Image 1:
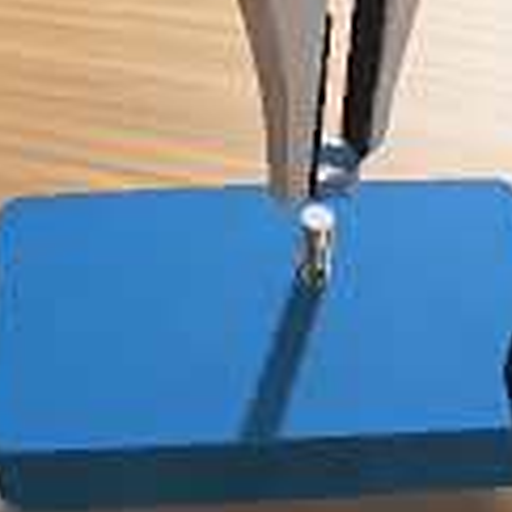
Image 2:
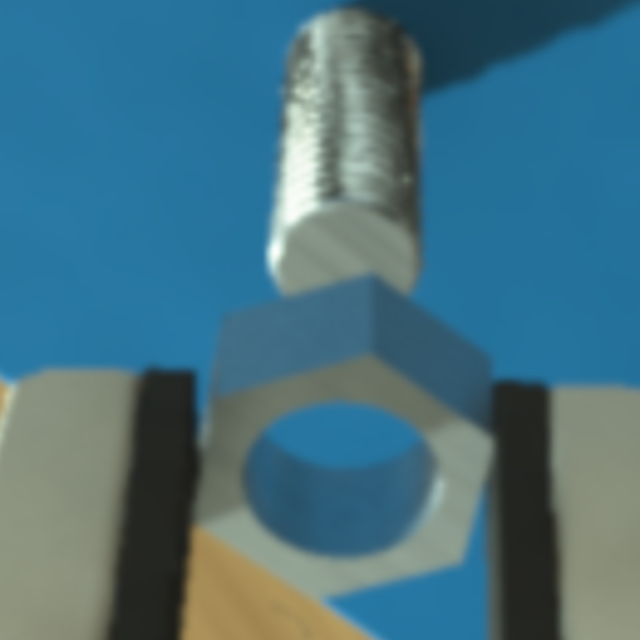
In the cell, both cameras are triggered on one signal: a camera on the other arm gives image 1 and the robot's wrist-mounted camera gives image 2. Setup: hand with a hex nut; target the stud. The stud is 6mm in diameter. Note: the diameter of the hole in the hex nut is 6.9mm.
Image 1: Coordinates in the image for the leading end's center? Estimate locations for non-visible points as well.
[326, 180]
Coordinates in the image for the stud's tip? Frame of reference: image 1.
[317, 217]
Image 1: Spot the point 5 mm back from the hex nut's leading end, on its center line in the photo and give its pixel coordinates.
[328, 158]
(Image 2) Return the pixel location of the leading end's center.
[344, 392]
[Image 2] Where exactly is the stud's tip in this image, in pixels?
[346, 266]
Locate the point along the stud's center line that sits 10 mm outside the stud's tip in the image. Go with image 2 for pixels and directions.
[340, 423]
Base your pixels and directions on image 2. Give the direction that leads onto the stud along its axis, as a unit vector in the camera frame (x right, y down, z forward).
[0.02, -0.65, 0.76]
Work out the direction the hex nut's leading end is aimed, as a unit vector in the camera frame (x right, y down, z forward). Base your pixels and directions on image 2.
[0.02, -0.65, 0.76]
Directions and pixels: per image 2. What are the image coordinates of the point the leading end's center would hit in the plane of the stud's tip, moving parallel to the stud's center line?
[349, 240]
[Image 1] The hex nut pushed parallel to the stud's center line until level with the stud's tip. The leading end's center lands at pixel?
[322, 221]
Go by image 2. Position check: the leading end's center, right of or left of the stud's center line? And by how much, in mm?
Right, 0.1 mm
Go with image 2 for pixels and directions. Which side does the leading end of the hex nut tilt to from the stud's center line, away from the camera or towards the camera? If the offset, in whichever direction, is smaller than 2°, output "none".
none
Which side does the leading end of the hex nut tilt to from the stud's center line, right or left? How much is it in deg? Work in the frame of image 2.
0°
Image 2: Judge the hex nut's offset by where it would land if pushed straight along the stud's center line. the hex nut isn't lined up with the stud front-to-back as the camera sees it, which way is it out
forward, toward the camera
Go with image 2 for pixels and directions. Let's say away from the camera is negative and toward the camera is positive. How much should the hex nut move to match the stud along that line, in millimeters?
-1.2 mm
